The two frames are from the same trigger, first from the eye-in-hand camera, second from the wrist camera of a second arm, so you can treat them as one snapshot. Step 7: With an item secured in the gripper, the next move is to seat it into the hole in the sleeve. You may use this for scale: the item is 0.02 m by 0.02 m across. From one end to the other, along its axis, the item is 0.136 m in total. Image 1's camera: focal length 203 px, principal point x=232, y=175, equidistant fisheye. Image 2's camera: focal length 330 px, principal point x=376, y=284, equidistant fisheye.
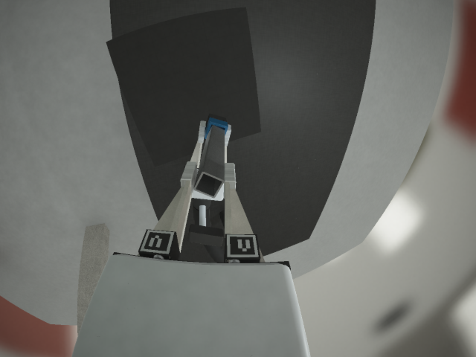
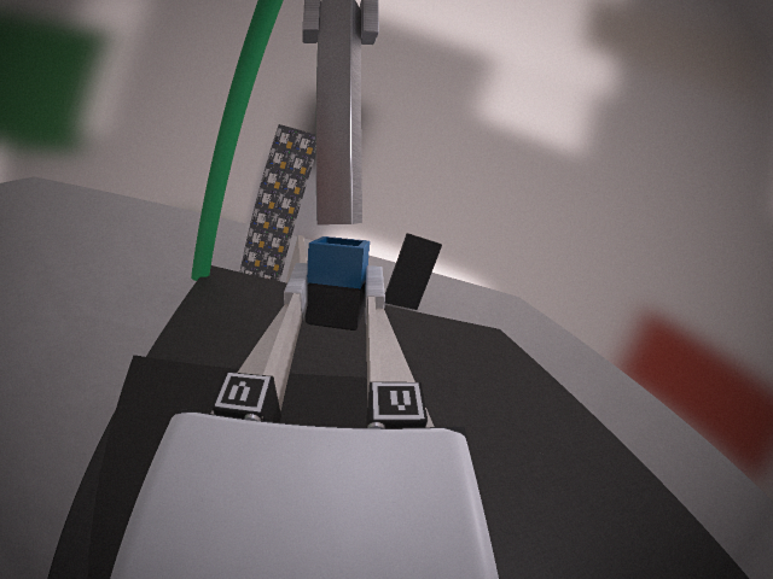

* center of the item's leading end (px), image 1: x=215, y=133
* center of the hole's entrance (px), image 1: x=216, y=132
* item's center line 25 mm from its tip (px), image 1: x=215, y=139
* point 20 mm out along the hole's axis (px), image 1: x=217, y=138
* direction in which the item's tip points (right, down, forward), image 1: [-0.03, -0.50, 0.87]
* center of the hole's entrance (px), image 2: x=341, y=241
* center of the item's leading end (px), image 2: x=340, y=223
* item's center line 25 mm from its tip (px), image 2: x=339, y=177
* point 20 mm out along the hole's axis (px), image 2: x=344, y=204
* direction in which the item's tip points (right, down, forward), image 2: [0.01, 0.97, 0.22]
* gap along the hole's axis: 9.4 mm
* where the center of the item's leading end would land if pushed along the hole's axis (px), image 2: x=339, y=240
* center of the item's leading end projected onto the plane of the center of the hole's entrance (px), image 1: x=215, y=131
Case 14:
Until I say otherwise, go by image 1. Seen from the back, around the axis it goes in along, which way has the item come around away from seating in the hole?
Clockwise
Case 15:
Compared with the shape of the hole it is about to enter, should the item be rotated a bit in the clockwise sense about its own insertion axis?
No
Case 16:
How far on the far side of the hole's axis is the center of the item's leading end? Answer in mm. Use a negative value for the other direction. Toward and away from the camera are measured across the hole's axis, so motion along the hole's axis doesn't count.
-2.5
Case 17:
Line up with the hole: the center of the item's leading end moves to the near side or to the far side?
far side
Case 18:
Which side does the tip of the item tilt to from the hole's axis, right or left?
right
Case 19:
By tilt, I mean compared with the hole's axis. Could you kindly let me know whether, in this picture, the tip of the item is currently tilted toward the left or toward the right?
The tip is tilted toward the right.
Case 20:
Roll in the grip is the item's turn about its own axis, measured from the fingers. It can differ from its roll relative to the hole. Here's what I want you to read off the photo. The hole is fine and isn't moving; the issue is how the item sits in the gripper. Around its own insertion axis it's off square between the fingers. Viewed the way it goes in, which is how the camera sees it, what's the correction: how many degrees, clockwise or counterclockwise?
24.6 degrees counterclockwise
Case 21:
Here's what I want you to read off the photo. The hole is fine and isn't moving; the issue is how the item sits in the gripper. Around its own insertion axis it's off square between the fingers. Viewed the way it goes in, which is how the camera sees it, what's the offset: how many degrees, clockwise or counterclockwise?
24.6 degrees clockwise
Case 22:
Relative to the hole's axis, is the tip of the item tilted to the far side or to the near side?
far side
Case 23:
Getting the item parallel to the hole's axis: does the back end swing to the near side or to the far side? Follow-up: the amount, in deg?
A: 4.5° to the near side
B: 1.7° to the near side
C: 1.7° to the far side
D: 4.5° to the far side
D
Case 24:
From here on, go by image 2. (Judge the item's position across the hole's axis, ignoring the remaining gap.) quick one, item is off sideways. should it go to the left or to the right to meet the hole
to the right
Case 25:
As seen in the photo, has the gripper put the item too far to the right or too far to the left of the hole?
It has put it too far to the left.
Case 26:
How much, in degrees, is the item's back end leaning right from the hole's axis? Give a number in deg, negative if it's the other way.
-5.7
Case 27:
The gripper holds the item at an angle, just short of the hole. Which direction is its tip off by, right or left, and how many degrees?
Right, 5.7 degrees
